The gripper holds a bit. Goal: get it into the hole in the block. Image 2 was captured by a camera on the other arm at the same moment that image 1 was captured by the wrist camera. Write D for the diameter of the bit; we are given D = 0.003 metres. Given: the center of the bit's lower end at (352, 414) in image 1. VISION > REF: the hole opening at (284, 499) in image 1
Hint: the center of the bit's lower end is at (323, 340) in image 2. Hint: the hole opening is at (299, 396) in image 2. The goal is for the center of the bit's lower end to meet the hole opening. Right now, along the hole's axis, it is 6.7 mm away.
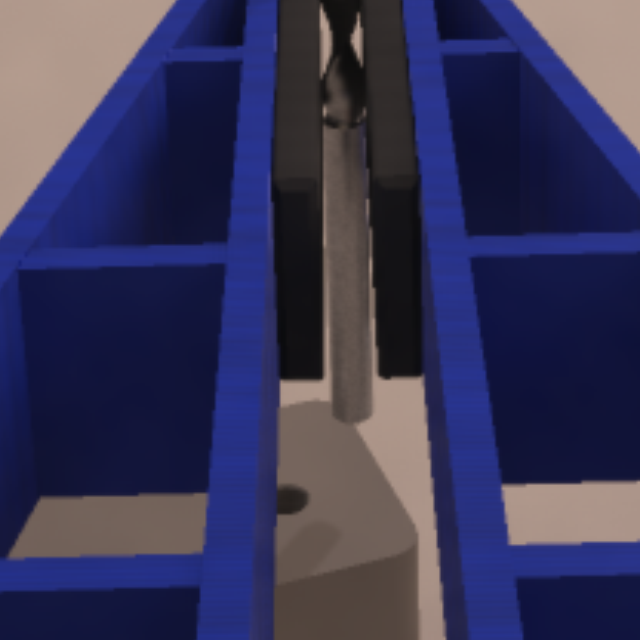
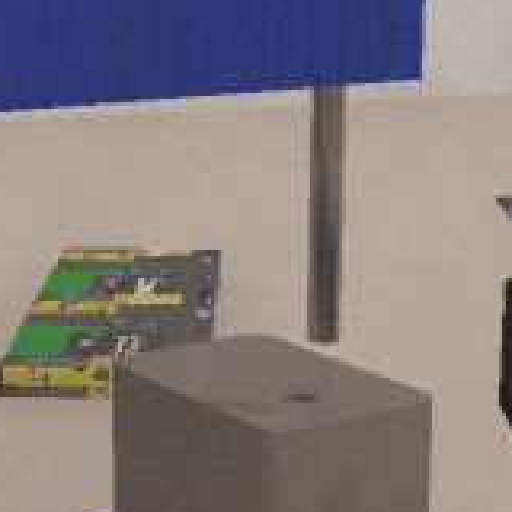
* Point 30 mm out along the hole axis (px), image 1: (268, 125)
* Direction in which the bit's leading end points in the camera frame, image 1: [0.03, 0.95, 0.32]
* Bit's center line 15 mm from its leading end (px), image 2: (327, 175)
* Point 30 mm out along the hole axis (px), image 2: (305, 76)
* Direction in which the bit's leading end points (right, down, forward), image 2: [0.00, 0.98, 0.19]
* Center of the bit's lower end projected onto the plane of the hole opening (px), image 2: (322, 412)
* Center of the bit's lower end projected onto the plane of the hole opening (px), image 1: (354, 493)

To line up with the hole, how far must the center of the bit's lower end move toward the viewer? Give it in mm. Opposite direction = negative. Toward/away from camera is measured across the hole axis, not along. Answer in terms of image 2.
-4.6

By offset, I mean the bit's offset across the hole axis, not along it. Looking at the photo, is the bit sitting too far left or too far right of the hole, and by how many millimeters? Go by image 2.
Too far right, 2.1 mm

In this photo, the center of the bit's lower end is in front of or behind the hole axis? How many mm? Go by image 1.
0.3 mm behind

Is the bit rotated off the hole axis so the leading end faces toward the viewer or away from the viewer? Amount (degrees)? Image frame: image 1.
0°
